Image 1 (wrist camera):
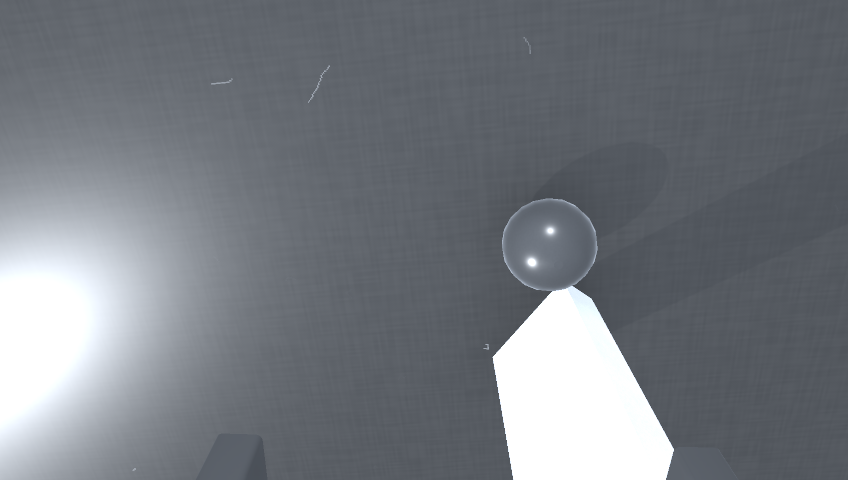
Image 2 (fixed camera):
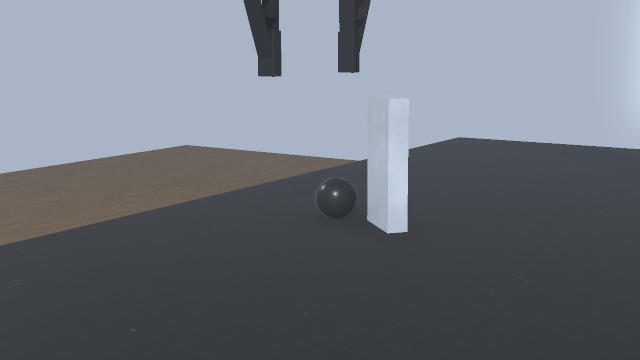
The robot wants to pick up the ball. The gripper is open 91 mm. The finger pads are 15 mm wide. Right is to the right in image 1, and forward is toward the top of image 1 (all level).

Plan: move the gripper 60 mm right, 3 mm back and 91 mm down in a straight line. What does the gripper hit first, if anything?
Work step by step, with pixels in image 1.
Path of the gripper's tip: (465, 470) to (608, 292)
Height above the table: 134 mm to 43 mm
Nothing is in the way.
Answer: Nothing
